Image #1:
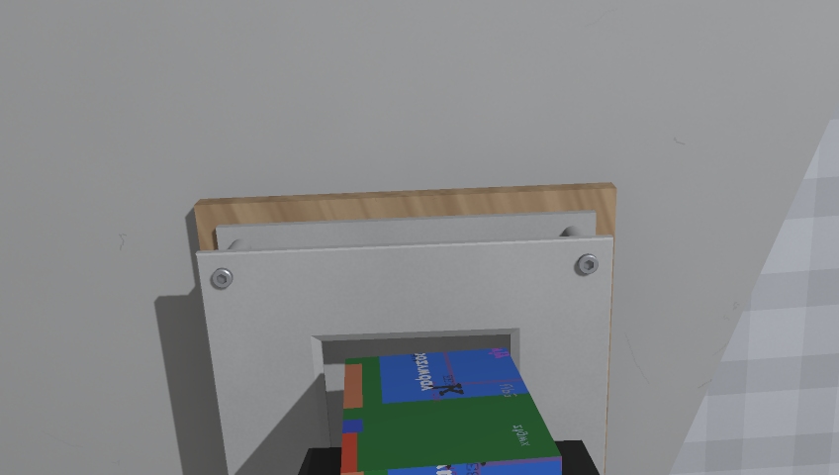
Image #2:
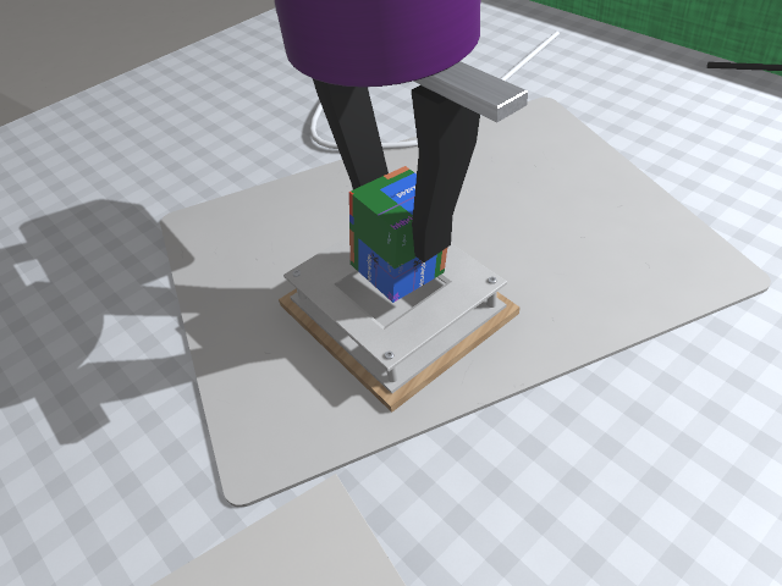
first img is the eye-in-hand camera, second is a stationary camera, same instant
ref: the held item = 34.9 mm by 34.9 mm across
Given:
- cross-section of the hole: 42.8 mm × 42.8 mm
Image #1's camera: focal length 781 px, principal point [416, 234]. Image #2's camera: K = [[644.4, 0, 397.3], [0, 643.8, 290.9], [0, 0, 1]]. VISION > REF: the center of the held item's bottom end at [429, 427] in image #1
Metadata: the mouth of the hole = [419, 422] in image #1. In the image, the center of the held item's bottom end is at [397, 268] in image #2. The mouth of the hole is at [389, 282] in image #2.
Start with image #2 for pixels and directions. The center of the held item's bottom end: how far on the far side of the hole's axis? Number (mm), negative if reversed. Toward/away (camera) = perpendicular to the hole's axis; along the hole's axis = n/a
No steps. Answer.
0.5

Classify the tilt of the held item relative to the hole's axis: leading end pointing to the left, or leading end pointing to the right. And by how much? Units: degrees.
left, 8°

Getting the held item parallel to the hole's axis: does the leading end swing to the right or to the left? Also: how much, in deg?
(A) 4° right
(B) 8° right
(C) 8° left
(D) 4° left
B

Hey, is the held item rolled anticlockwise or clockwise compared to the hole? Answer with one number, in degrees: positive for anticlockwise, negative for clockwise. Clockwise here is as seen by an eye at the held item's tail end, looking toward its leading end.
0
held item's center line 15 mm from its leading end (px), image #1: [436, 461]
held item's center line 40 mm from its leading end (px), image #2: [400, 208]
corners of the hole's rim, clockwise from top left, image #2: [333, 282], [394, 243], [446, 281], [384, 325]
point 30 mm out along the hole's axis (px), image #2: [383, 239]
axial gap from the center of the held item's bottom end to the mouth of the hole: 8.7 mm
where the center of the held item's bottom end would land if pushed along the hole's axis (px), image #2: [398, 280]
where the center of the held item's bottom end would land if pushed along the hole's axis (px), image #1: [429, 406]

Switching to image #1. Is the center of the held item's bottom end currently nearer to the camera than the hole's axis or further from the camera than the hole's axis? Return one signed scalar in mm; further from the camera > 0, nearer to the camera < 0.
-4.4

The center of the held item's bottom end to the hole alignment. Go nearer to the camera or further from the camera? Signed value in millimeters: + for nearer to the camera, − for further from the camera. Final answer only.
-4.4
